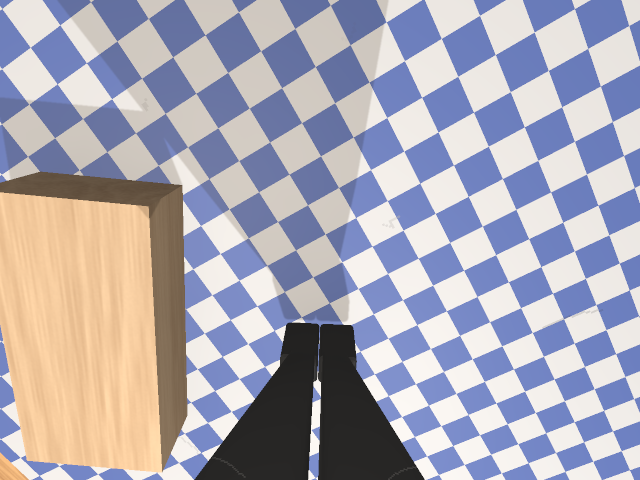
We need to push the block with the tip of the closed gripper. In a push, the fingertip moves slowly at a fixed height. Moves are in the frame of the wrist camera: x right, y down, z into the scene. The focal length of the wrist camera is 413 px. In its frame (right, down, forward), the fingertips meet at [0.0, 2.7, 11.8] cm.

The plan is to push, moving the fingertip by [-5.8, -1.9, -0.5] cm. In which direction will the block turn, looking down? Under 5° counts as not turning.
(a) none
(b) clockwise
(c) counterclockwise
c
